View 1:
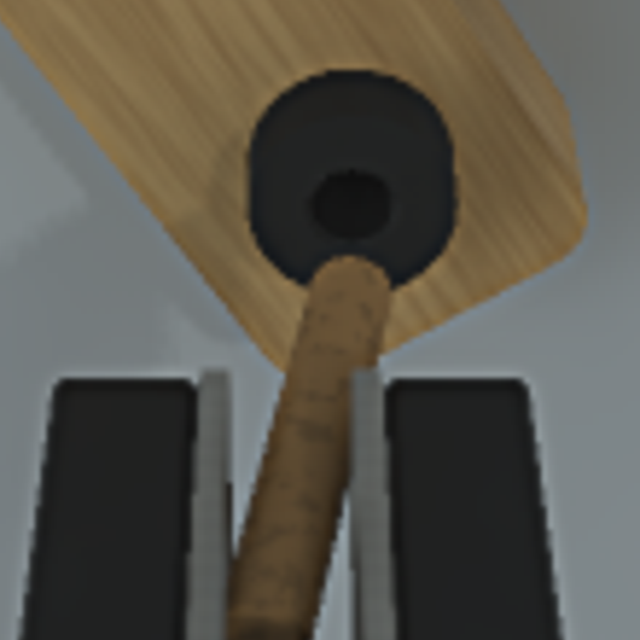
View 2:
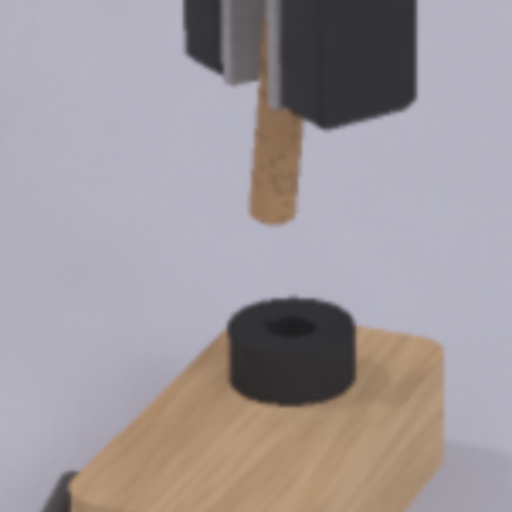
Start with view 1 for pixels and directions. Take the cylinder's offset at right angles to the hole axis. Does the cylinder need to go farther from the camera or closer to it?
Farther from the camera, by 2.7 mm.

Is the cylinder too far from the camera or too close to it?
Too close to the camera, by 2.7 mm.

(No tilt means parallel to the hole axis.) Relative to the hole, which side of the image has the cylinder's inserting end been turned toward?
Right

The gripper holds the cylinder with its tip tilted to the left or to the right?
The tip is tilted to the right.

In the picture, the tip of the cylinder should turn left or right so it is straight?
left
